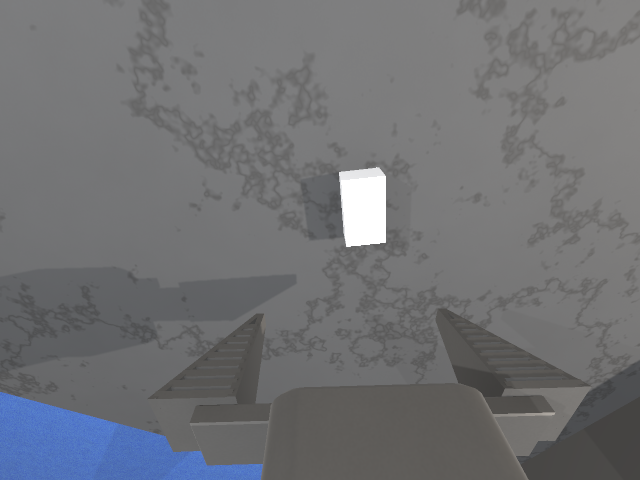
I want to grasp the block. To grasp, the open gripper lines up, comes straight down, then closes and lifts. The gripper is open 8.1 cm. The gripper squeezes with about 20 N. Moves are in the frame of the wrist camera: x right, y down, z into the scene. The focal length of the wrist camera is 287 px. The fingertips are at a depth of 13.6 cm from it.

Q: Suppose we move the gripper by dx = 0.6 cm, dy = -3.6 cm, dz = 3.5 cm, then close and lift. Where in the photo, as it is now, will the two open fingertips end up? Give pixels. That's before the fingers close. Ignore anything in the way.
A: (287, 242) and (423, 239)

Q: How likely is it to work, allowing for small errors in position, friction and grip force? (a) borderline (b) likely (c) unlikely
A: b
